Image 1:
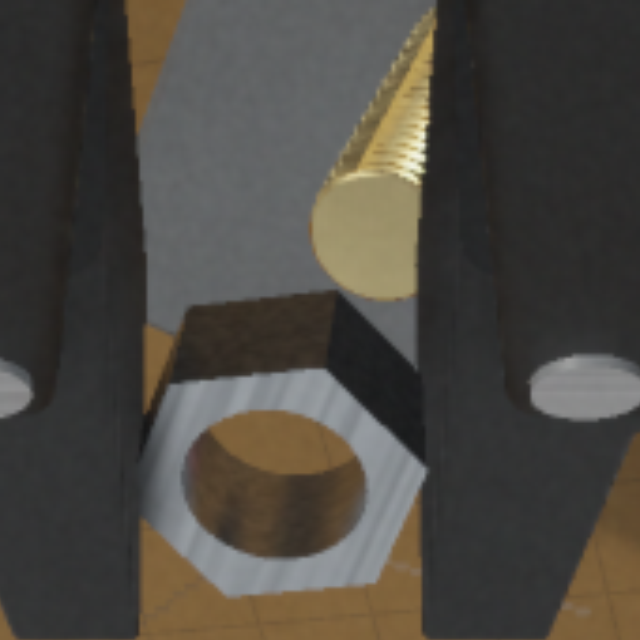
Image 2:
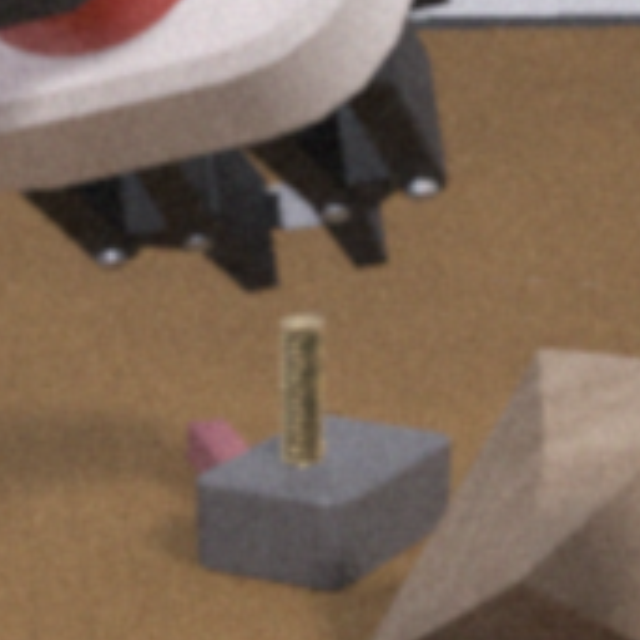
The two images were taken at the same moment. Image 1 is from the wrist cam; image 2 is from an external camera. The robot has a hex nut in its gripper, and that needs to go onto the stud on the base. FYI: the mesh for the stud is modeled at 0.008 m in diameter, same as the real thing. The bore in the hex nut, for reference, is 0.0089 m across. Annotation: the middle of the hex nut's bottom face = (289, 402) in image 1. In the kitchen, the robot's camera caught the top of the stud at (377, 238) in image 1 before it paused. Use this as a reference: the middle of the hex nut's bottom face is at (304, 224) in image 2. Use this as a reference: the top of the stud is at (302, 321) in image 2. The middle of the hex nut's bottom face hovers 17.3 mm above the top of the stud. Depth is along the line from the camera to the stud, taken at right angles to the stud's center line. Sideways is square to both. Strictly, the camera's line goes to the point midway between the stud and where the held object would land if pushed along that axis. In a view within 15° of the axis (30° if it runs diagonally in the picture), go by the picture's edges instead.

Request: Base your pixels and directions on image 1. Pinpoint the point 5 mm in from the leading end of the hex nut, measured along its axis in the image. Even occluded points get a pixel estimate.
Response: (278, 463)
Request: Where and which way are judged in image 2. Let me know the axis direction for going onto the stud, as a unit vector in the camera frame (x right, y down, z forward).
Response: [-0.01, 0.96, 0.29]
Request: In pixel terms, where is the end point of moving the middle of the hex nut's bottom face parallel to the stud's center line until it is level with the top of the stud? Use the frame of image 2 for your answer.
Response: (305, 320)
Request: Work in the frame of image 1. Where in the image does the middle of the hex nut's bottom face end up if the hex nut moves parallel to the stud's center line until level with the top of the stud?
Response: (370, 249)
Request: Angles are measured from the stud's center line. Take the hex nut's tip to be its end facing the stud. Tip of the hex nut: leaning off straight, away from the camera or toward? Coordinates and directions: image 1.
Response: Toward
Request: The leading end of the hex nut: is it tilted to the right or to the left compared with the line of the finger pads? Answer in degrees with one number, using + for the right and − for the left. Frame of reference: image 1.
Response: 6
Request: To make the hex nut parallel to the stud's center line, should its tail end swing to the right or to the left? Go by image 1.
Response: left
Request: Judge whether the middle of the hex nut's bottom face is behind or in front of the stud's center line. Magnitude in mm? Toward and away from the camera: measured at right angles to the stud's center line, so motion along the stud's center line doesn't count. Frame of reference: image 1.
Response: 0.8 mm behind
